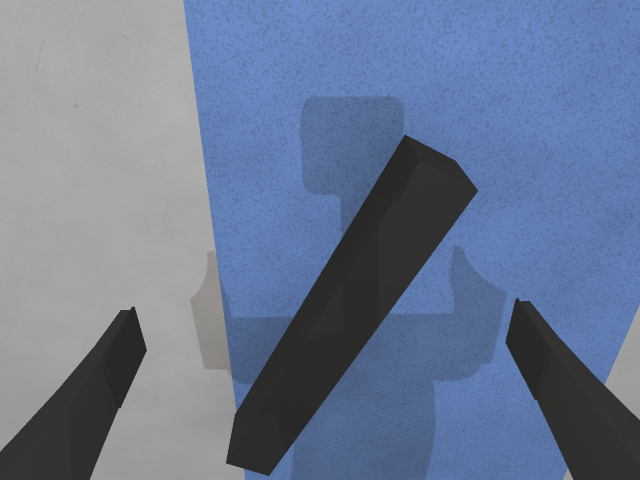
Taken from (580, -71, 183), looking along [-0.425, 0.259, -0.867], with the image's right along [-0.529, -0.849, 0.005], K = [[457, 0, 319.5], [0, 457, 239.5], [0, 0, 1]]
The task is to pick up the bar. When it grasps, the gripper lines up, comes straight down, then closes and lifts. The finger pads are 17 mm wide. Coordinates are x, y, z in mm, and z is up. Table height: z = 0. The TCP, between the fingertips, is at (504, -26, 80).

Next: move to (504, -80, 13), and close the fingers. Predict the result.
It slips out as the fingers close.
